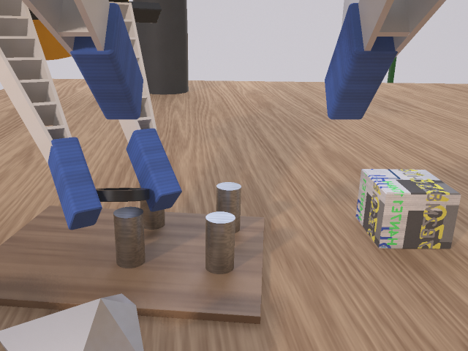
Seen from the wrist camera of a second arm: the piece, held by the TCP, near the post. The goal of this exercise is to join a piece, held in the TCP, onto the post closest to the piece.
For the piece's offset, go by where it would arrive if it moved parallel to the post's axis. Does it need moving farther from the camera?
No.
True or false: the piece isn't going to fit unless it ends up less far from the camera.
True
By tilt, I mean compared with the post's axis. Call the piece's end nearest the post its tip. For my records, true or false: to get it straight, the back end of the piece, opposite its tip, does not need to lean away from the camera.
True
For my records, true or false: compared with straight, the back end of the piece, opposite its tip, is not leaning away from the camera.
False
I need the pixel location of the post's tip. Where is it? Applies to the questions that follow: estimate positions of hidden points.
(128, 212)
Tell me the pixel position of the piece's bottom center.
(120, 199)
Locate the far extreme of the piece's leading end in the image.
(119, 197)
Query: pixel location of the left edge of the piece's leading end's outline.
(89, 200)
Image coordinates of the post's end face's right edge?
(143, 211)
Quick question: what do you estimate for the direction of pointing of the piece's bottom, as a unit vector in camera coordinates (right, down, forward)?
[0.00, 1.00, 0.02]
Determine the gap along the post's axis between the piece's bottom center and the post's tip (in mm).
4
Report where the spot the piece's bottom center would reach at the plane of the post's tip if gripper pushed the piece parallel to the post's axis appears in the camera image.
(120, 207)
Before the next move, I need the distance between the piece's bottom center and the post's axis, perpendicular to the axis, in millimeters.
6
